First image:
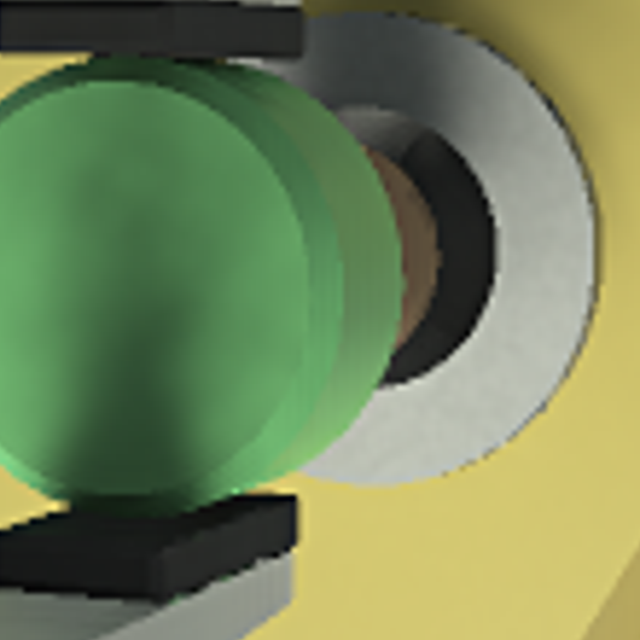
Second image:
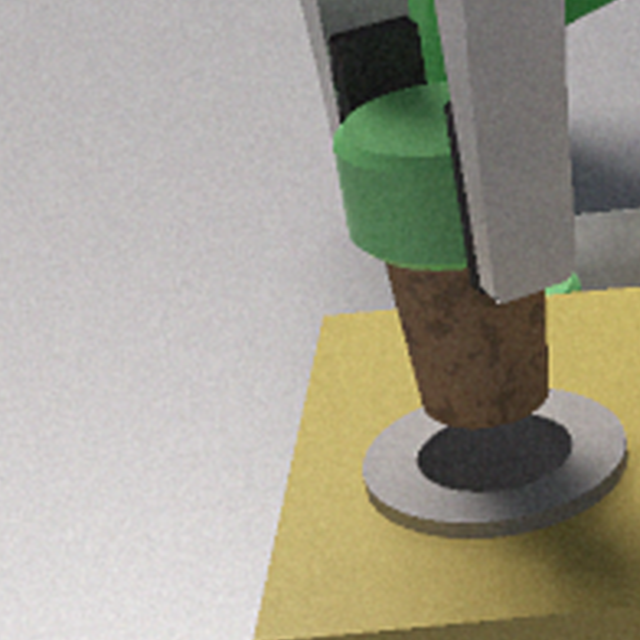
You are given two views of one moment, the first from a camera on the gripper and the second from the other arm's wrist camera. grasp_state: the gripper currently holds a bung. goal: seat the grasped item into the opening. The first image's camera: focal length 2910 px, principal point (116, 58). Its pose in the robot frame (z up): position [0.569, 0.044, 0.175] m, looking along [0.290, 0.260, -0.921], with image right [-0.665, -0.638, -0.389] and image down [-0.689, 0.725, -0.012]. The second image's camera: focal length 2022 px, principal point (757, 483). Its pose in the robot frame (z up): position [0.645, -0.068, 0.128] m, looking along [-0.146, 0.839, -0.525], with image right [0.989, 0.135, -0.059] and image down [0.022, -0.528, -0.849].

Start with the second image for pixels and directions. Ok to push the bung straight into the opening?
Yes. It's lined up and straight, so push it straight in.
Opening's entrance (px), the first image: (361, 248)
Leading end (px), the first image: (326, 255)
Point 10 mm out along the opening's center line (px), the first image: (293, 258)
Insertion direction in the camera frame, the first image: [0.39, 0.01, 0.92]
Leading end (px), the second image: (486, 396)
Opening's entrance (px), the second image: (494, 450)
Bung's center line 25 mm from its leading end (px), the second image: (445, 125)
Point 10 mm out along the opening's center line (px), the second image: (480, 350)
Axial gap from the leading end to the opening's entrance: 5.5 mm
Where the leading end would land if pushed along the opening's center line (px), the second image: (494, 450)
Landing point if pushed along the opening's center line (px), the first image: (362, 249)
